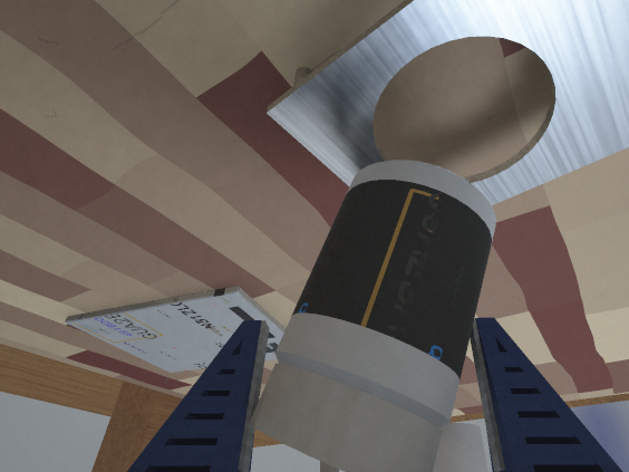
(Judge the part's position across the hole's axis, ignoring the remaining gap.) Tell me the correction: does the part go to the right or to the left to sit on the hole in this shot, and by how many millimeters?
To the right, 13.6 millimeters

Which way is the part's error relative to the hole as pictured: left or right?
Left

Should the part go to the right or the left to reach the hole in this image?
The right

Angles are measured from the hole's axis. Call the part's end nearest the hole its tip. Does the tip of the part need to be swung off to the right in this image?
No.

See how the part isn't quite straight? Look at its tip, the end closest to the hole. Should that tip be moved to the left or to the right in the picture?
Left

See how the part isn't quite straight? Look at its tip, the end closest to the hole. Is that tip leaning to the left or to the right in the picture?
Right

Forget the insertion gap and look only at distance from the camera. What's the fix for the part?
Move it toward the camera.

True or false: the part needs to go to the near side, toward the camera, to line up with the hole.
True

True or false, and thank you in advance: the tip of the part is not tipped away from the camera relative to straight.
True

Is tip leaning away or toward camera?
toward

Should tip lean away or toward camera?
away
